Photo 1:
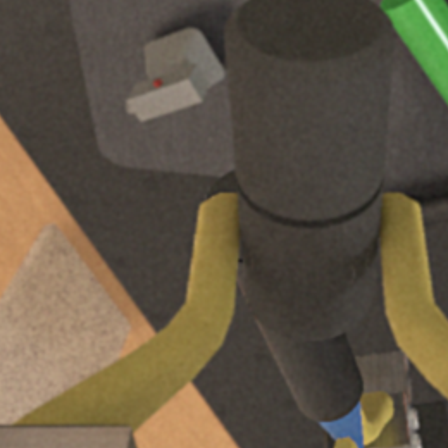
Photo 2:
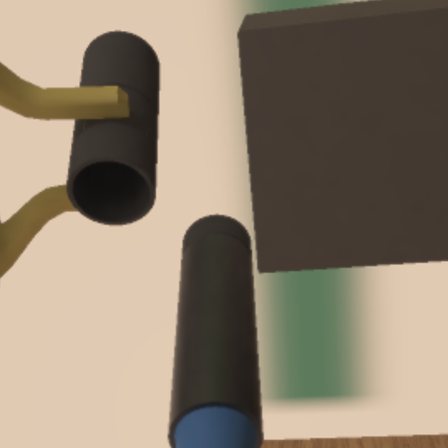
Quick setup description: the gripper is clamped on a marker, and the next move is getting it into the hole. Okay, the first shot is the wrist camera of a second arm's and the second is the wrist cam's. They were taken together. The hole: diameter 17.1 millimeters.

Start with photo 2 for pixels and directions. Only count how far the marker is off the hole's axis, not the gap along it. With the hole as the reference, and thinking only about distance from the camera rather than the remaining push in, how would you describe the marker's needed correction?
Closer to the camera
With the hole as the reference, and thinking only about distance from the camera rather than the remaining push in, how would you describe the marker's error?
Further from the camera than the target
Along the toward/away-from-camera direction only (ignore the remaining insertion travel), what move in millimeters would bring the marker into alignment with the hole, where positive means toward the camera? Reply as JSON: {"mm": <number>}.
{"mm": 11}
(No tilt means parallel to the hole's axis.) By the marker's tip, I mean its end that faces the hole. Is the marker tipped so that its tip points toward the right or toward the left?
Its tip points toward the right.
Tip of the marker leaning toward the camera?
No
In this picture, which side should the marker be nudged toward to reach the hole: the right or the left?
It should be nudged toward the left.
